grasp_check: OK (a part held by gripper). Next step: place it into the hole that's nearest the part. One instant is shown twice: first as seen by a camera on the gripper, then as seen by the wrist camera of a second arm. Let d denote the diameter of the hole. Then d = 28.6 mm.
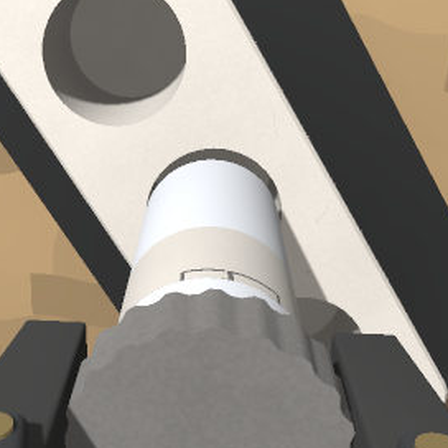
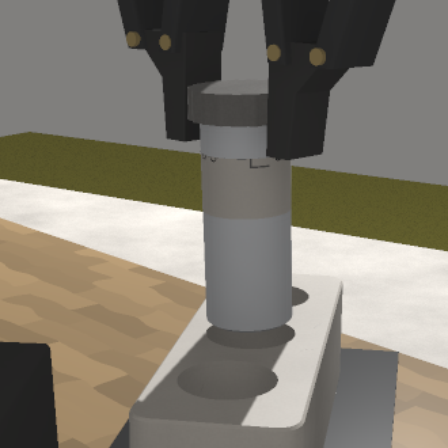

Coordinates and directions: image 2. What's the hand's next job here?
It's lined up and straight, so guide it straight in.
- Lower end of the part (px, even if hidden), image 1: (211, 222)
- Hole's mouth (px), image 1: (213, 214)
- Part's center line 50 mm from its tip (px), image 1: (208, 349)
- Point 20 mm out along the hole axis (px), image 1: (214, 249)
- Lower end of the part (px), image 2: (249, 318)
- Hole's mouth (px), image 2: (250, 332)
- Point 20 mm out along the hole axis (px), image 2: (251, 272)
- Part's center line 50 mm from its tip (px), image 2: (246, 164)
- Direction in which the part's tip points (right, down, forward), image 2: [0.01, 0.96, 0.28]
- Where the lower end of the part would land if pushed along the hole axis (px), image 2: (249, 332)
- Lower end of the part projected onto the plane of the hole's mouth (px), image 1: (211, 214)
